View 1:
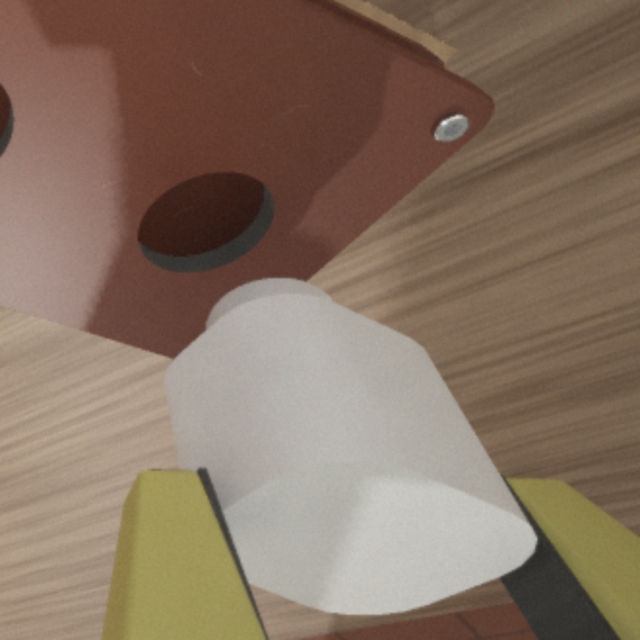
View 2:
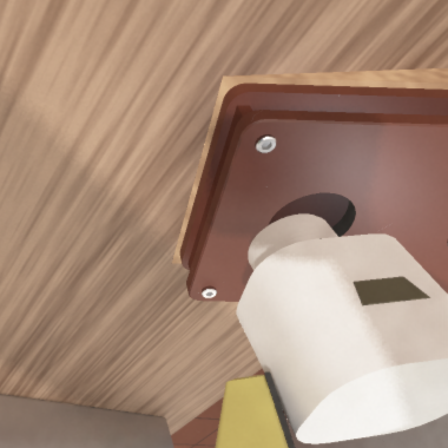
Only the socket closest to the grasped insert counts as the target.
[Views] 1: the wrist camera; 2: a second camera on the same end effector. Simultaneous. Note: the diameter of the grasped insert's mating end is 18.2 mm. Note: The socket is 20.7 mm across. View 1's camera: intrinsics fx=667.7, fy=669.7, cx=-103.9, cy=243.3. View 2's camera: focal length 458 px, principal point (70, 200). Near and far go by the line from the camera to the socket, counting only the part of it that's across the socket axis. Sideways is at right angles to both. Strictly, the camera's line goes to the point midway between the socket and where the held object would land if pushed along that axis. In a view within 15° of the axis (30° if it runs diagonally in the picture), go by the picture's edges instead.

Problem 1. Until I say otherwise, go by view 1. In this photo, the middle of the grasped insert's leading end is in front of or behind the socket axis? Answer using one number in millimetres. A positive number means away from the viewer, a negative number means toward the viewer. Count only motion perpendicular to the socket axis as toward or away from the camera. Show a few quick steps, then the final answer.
View 1: tip at (268, 319), socket at (204, 225)
View 2: tip at (286, 242), socket at (310, 224)
Let g be the gap along the axis, d the offset away from view 1's camera, and s the offset to the right in view 1
s ≈ 1.7 mm
In view 1 it looks 17.1 mm out along the axis: 0.71 g + 0.7 d - 0.01 s = 17.1
In view 2 it looks 1.7 mm out along the axis: 0.78 g - 0.59 d + 0.22 s = 1.7
Solving: g = 11.4 mm, d = 12.9 mm
Answer: 12.9
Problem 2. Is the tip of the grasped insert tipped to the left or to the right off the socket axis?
right
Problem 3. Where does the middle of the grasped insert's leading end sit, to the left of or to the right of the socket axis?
right
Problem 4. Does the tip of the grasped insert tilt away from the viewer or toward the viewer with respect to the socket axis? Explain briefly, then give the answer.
If it were straight, the grasped insert would be seen about 54° from end-on
It's seen about 47° from end-on
Its rear end leans 54 - 47 = 7° toward the viewer, so its tip points away from the viewer
Answer: away
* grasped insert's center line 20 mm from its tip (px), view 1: (308, 427)
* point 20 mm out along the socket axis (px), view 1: (253, 319)
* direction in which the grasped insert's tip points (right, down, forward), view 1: [0.16, -0.62, 0.77]
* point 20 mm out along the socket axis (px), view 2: (345, 289)
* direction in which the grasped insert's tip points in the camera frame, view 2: [-0.14, -0.65, 0.74]
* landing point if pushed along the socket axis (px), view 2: (270, 207)
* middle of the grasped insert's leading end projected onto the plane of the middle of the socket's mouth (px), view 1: (240, 269)
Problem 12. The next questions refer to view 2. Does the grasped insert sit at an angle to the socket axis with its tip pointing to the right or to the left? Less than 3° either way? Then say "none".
left
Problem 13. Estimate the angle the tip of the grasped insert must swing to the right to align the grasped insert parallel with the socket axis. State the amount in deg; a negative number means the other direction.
8
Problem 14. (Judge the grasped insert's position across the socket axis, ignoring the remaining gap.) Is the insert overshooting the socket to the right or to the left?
left
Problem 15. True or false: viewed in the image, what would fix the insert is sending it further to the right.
True
